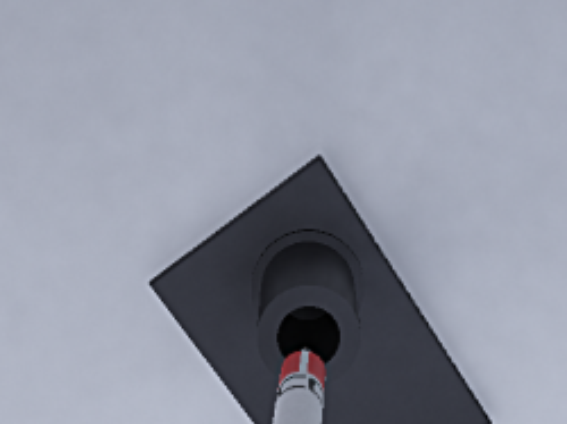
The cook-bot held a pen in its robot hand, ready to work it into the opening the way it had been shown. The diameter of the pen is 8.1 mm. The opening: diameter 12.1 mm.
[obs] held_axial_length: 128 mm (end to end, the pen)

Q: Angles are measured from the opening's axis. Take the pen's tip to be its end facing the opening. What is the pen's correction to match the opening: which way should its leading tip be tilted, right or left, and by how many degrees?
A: Left, 2.7 degrees
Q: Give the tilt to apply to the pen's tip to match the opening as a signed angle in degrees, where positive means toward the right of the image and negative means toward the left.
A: -2.7°
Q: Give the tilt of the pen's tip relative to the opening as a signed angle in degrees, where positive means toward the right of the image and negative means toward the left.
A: +2.7°
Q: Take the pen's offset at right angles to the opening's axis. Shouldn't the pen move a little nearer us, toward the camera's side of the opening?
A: Yes
